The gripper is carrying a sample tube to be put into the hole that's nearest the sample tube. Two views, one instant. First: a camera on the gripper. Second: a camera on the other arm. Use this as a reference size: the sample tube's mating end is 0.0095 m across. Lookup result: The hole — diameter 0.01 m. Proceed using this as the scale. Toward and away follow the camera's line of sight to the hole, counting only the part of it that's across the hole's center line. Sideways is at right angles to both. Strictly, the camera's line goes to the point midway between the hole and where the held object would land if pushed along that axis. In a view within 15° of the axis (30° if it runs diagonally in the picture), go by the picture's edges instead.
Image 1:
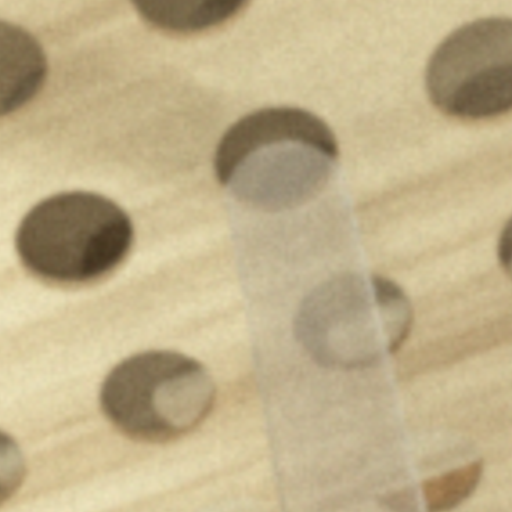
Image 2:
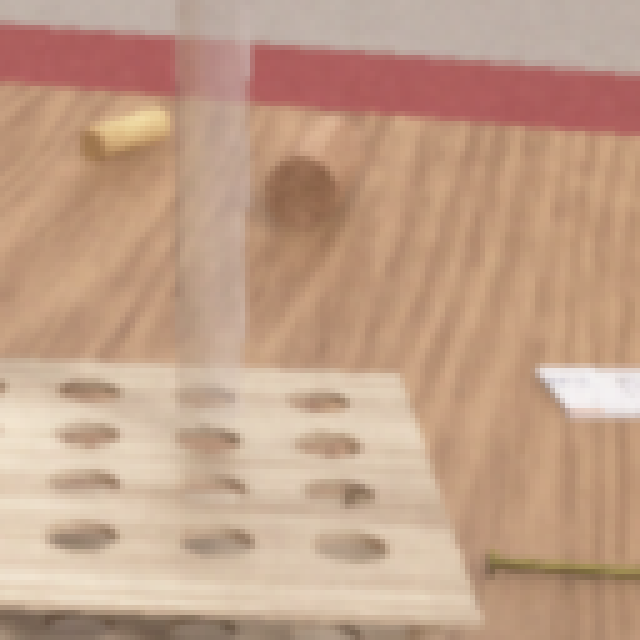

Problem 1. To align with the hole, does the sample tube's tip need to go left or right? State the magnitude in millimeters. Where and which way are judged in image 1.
0 mm
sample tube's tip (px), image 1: [284, 185]
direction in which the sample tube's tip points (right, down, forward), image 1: [0.06, -0.66, 0.75]
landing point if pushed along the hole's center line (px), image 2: [208, 439]
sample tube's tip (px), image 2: [209, 411]
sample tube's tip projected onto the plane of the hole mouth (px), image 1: [276, 158]
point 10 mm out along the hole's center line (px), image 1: [293, 224]
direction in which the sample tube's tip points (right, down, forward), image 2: [0.02, 0.88, 0.47]
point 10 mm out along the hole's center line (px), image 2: [211, 374]
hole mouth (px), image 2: [207, 439]
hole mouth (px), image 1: [276, 159]
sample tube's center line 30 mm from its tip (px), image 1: [338, 445]
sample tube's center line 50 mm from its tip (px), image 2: [213, 78]

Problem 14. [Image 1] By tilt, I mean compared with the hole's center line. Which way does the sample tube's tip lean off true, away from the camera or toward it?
Toward

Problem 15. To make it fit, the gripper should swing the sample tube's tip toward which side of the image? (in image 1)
Left

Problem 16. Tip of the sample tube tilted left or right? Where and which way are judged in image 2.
Right

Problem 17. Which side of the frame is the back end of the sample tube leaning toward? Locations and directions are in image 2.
Left
